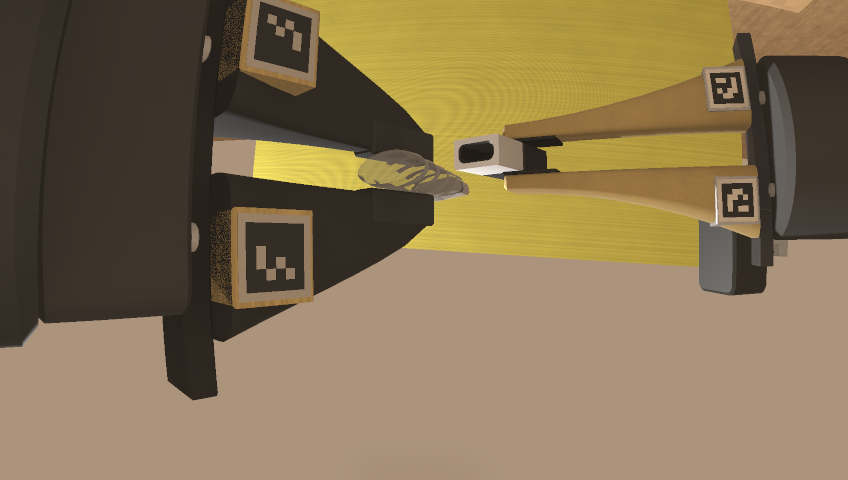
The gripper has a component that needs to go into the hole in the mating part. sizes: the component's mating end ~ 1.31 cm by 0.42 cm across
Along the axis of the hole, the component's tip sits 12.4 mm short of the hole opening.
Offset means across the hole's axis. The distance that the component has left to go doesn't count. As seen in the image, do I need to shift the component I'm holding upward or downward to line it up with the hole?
upward

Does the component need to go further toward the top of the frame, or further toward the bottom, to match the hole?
Further toward the top

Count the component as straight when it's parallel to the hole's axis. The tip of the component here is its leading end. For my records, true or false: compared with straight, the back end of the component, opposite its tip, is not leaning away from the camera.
True

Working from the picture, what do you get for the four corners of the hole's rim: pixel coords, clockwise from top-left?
(459, 147), (491, 141), (492, 157), (460, 162)

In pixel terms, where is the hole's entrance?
(475, 152)

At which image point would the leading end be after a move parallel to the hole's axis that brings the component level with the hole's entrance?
(473, 195)

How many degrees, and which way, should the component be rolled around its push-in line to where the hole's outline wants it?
10° clockwise.

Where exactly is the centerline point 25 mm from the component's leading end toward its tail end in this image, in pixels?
(431, 184)

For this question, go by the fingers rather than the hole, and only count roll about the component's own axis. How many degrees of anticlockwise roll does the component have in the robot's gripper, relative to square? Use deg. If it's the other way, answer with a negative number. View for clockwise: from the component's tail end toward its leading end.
10

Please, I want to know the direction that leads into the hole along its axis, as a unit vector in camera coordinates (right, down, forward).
[0.66, 0.00, 0.75]

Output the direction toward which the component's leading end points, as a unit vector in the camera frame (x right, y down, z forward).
[0.33, 0.01, 0.94]

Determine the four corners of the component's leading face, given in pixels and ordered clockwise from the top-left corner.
(438, 191), (466, 185), (467, 194), (440, 200)

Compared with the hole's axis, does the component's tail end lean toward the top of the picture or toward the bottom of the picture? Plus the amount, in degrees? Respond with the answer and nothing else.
6° up

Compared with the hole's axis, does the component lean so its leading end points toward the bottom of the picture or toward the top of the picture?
Down

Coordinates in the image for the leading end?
(453, 193)
